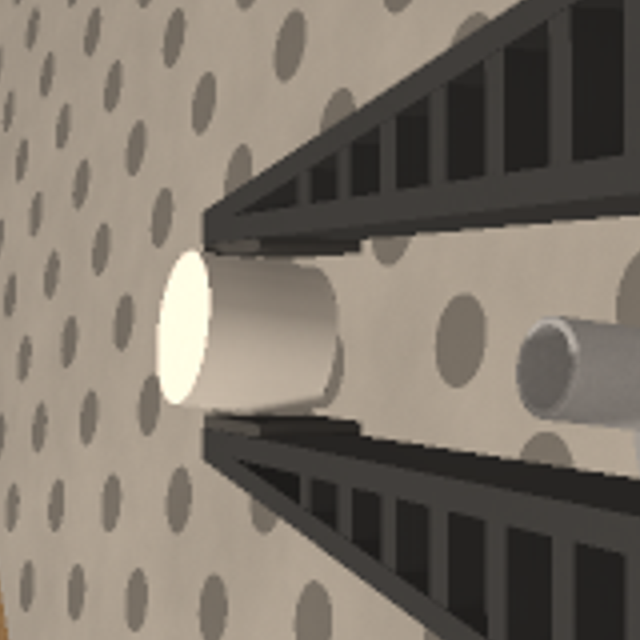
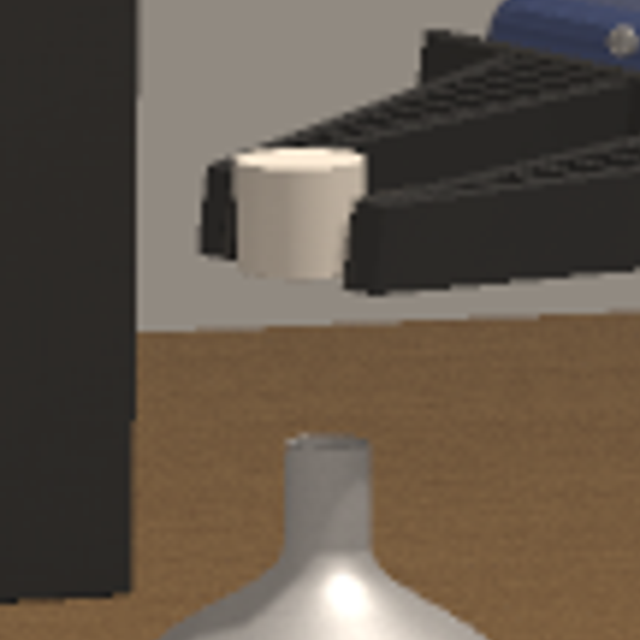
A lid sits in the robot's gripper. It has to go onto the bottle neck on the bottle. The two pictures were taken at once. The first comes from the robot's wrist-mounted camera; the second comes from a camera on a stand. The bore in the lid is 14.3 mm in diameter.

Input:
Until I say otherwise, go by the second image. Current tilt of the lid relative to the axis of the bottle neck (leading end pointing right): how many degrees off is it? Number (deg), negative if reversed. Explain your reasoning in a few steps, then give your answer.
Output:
Leading end at x=300, y=269
10 mm back along its center line: x=299, y=199
If it were straight, that would be at x=301, y=199
The difference has a component of 1.4 px left
At about 6.99 px/mm, that's 1.4 / 6.99 = 0.2 mm
Its rear end leans asin(0.2 / 10) = 1° that way, so its leading end points right
So: 1
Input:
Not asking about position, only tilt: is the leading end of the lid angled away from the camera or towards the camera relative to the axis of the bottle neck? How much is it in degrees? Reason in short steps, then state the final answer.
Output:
If it were straight, the lid would be seen about 82° from end-on
It's seen about 80° from end-on
Its rear end leans 82 - 80 = 2° towards the camera, so its leading end points away from the camera
So: Away, 2°
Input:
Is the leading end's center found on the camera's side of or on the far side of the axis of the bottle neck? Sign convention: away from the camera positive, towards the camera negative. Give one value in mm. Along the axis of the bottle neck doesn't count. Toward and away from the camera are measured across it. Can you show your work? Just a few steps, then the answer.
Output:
The second image: leading end at x=300, y=269, bottle neck at x=328, y=442
The first image: leading end at x=306, y=342, bottle neck at x=545, y=367
Let g be the gap along the axis, d the offset away from the second image's camera, and s the offset to the right in the second image
s ≈ -4.6 mm
In the second image it looks 24.7 mm out along the axis: 0.98 g + 0.18 d = 24.7
In the first image it looks 27.4 mm out along the axis: 0.84 g - 0.46 d - 0.3 s = 27.4
Solving: g = 26.7 mm, d = -7.9 mm
So: -7.9
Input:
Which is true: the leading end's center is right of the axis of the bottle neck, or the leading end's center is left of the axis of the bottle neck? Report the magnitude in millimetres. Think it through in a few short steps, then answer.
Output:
Leading end at x=300, y=269, bottle neck at x=328, y=442
Gap along the axis ≈ 26.6 mm
Pushed straight on, it lands at x=296, y=451
Its miss has a component of 31.8 px left
Scale that way ≈ 6.86 px/mm
Offset = 31.8 / 6.86 = 4.6 mm
So: Left, 4.6 mm
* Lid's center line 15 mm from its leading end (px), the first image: x=189, y=328
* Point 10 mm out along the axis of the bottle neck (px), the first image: x=470, y=357
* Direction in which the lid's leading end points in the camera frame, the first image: [0.97, 0.12, 0.19]
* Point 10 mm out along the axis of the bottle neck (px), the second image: x=330, y=374
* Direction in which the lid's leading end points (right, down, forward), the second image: [0.01, 0.96, 0.27]
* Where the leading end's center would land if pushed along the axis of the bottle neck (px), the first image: x=501, y=366
